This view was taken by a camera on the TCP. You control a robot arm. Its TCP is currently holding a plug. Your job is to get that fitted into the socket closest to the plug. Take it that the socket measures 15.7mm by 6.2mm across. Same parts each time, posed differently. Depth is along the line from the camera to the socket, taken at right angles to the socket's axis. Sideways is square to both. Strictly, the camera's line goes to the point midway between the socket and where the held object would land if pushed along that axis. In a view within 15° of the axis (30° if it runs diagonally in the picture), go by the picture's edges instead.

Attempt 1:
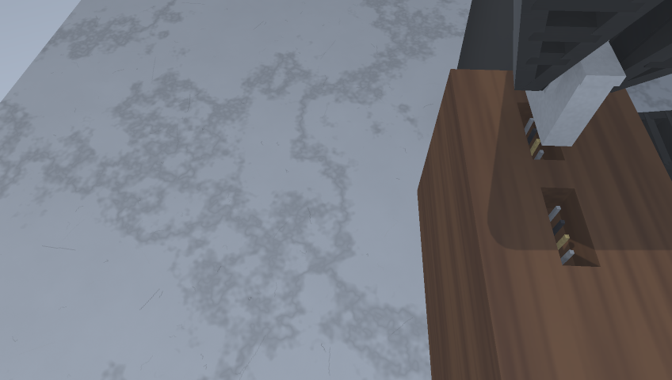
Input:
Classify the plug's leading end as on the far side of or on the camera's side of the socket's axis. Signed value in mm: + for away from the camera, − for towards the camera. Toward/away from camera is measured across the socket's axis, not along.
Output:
0.0
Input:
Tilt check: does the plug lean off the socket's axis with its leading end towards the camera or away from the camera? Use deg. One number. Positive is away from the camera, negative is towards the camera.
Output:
0
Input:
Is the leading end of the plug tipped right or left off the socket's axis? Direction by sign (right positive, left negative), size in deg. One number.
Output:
0
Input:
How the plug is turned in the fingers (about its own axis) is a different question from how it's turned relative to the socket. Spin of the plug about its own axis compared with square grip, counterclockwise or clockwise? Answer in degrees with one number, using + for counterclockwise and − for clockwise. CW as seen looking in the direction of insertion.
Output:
0
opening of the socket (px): (539,129)
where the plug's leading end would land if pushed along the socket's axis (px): (539,129)
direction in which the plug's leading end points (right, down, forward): [0.00, 0.57, 0.82]
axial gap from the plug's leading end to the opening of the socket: 3.4 mm

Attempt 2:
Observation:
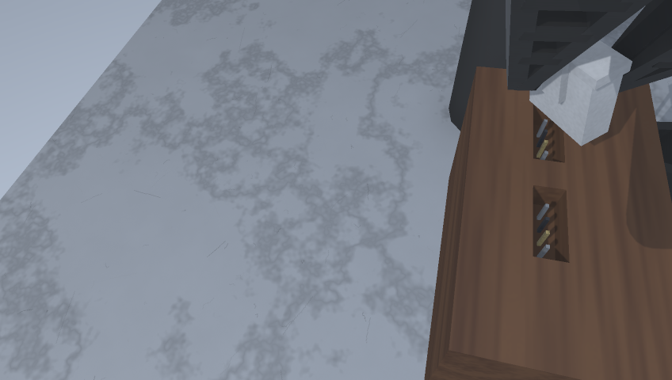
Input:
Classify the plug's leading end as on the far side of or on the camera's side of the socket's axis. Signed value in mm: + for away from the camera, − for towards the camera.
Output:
-2.1
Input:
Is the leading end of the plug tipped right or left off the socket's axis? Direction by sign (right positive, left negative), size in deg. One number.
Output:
13
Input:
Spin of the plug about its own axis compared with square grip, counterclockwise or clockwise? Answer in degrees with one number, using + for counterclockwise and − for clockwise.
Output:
25
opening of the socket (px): (548,131)
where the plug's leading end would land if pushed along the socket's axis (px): (552,141)
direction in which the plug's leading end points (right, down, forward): [0.33, 0.53, 0.78]
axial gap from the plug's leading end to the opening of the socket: 7.9 mm
